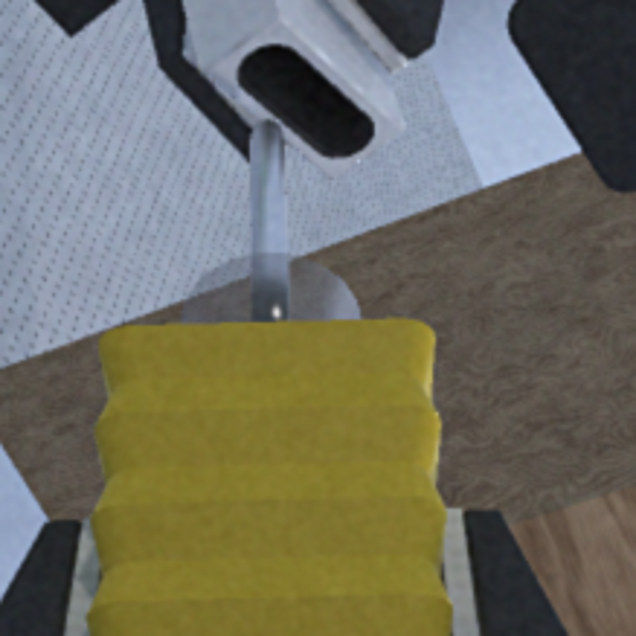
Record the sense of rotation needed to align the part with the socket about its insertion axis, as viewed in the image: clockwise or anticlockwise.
anticlockwise
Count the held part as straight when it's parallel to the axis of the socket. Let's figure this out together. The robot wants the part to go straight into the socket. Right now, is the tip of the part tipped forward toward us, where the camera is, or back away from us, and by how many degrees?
Forward toward us, 2 degrees.
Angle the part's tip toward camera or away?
away
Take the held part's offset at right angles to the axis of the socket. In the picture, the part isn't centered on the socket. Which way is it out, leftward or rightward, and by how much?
Leftward, 5.1 mm
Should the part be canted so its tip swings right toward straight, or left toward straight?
Left
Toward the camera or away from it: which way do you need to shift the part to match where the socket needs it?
Toward
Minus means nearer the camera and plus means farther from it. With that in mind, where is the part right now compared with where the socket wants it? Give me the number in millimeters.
+3.7 mm
